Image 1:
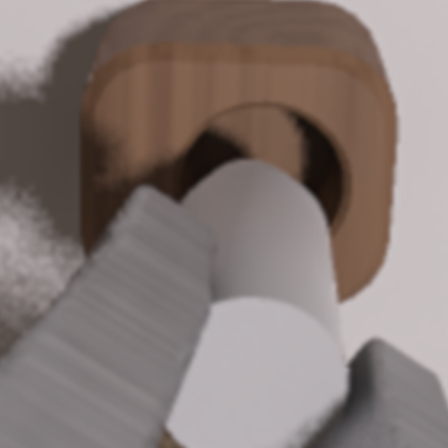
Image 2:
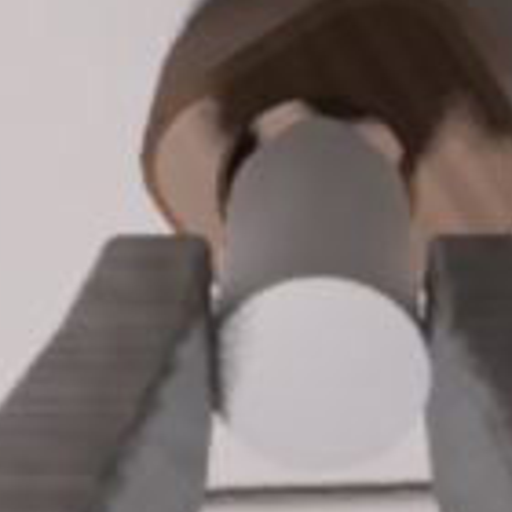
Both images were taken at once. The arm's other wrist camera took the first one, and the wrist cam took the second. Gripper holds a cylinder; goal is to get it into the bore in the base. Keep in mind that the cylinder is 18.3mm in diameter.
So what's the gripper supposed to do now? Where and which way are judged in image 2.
Shift the cylinder 2.6 mm away from the viewer. Then guide it straight in.
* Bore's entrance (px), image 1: (262, 187)
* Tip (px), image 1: (248, 207)
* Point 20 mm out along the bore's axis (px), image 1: (264, 251)
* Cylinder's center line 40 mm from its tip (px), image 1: (250, 358)
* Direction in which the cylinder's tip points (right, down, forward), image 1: [0.01, -0.42, 0.91]
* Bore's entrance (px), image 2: (317, 189)
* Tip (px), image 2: (318, 172)
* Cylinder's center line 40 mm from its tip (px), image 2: (318, 346)
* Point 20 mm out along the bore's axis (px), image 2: (317, 267)
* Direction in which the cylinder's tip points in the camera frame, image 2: [0.01, -0.42, 0.91]
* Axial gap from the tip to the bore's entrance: 1.6 mm
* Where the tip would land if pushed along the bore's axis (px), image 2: (318, 167)
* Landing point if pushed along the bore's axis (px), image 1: (248, 203)

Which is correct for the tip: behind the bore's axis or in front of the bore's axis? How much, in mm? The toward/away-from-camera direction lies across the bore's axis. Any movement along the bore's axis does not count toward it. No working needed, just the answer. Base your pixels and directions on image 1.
Behind, 2.0 mm
